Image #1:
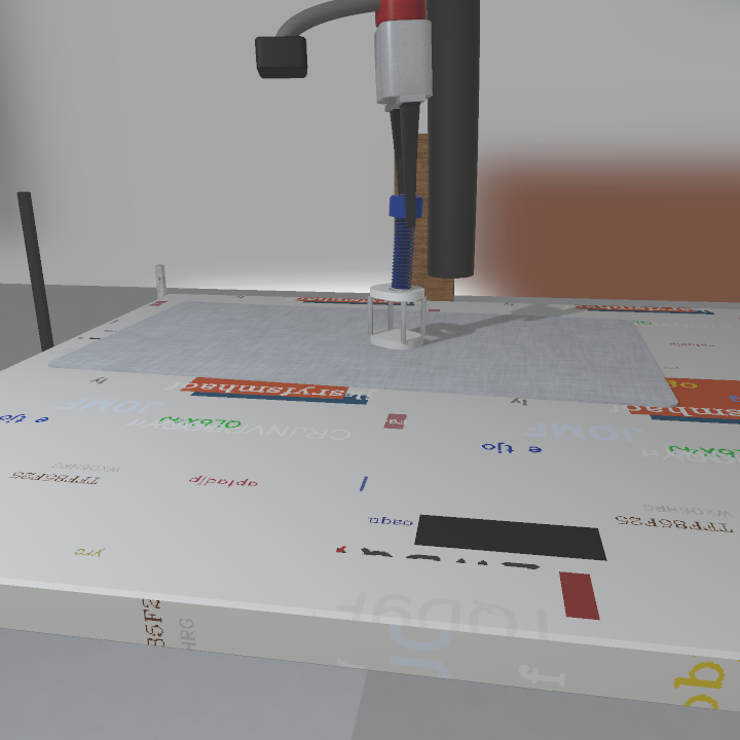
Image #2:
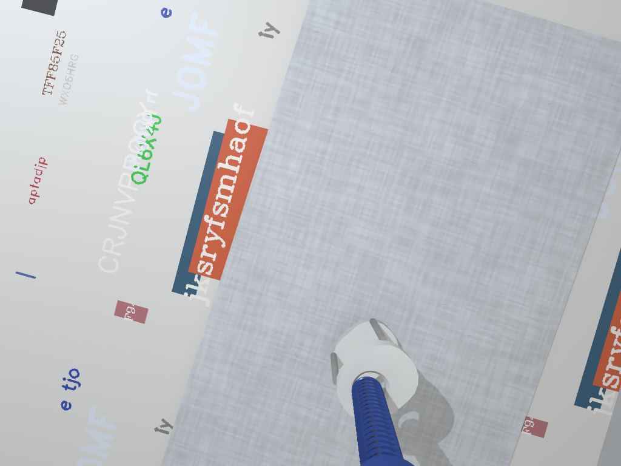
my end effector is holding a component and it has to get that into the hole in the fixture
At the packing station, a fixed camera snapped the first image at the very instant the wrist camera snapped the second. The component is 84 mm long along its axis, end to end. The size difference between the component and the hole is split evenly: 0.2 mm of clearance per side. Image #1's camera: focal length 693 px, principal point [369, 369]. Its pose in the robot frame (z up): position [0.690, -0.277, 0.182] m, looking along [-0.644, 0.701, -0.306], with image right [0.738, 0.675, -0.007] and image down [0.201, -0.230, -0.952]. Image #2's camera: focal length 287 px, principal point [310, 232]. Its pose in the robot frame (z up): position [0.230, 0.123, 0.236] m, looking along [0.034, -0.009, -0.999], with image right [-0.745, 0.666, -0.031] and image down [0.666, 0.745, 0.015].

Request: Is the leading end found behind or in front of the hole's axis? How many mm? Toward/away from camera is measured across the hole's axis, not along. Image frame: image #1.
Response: in front, 2.8 mm

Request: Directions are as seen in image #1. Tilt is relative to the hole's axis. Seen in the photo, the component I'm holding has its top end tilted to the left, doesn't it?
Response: No

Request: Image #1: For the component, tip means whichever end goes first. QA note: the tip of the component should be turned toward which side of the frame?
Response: Right

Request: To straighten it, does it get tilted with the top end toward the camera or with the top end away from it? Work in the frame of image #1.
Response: Top away
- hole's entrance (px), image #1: [401, 288]
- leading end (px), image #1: [401, 287]
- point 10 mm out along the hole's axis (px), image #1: [401, 278]
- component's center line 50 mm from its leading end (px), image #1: [404, 233]
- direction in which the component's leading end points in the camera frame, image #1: [-0.05, 0.94, 0.34]
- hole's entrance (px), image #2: [370, 389]
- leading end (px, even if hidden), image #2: [367, 390]
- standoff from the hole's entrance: 2.1 mm
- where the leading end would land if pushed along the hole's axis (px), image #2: [366, 388]
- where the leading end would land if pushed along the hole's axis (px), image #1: [401, 289]

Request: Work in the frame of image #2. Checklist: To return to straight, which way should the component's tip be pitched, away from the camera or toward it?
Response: The tip should be pitched 2.2° away from the camera.

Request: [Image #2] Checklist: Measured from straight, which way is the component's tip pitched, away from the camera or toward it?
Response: The tip is pitched 2.2° toward the camera.

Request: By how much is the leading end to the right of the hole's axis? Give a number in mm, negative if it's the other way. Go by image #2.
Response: -2.5

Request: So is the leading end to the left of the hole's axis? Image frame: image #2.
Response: yes
